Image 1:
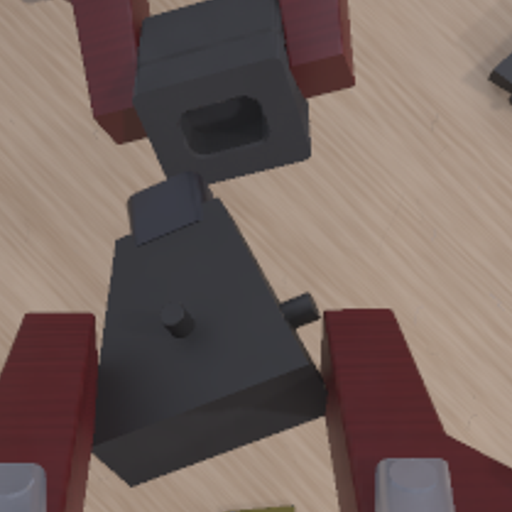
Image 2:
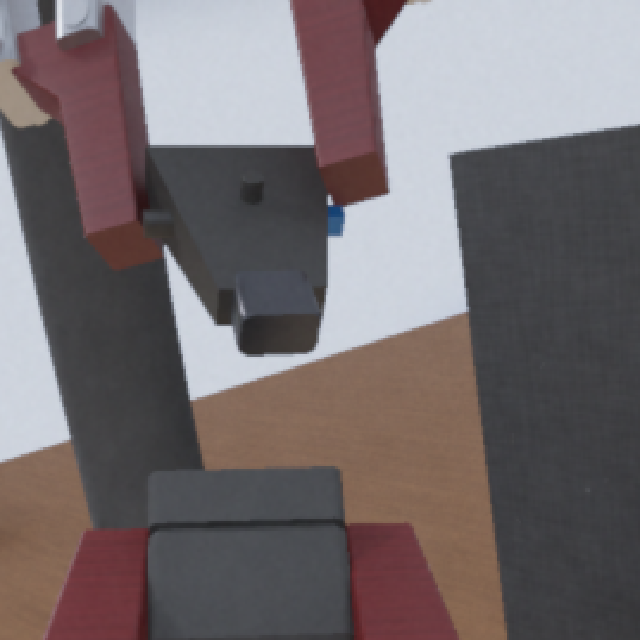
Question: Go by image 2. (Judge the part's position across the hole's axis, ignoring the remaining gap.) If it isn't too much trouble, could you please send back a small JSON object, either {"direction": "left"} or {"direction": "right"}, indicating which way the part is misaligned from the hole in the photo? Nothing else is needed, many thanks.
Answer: {"direction": "right"}
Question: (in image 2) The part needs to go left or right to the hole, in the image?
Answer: Left
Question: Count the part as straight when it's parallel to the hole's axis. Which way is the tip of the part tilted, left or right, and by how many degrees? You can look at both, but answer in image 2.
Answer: Right, 8 degrees
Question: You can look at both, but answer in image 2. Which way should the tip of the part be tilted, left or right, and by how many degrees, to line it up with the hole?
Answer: Left, 8 degrees
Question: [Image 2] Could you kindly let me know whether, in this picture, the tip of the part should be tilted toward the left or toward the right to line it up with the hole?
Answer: The tip should be tilted toward the left.
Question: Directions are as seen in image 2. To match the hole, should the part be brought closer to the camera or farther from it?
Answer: Farther
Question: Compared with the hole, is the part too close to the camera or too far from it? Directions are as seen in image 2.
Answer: Too close
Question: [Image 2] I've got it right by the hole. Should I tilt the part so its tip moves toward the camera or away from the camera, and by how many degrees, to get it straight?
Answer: Tip away from the camera, 11°
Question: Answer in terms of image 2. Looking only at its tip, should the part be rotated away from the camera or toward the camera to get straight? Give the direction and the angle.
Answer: Away from the camera, 11°
